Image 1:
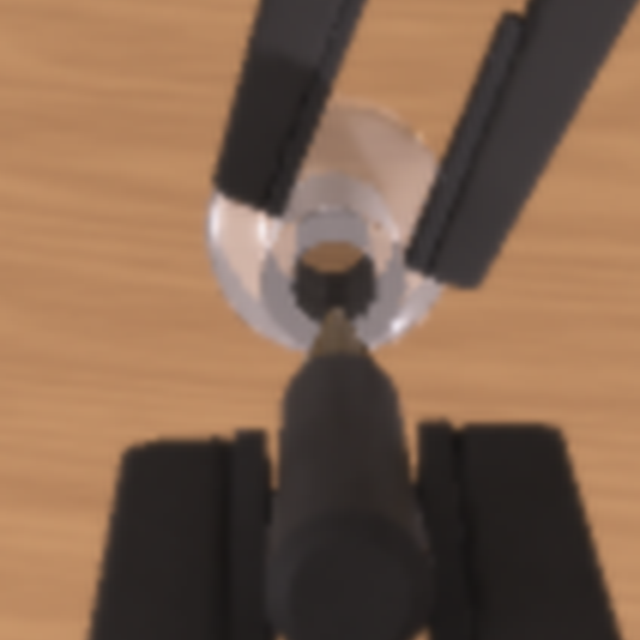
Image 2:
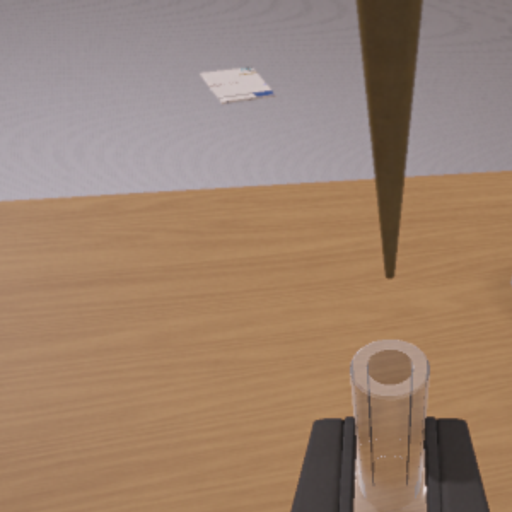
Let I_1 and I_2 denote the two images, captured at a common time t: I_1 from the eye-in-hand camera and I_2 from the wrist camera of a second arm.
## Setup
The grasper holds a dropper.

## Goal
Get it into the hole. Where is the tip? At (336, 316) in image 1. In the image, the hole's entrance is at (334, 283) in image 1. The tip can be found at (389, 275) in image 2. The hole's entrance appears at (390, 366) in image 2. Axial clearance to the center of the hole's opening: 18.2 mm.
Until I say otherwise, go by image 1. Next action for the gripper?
It's lined up and straight, so push it straight in.

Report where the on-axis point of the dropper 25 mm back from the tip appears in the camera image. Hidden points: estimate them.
(339, 376)

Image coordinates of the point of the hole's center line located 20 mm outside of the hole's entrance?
(336, 320)

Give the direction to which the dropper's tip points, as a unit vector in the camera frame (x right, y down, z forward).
[-0.01, -0.18, 0.98]

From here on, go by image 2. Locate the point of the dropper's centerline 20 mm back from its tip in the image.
(389, 126)

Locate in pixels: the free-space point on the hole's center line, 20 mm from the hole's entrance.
(389, 264)

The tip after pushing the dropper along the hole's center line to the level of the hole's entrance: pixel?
(390, 366)

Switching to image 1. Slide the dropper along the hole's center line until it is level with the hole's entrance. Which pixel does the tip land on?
(334, 283)
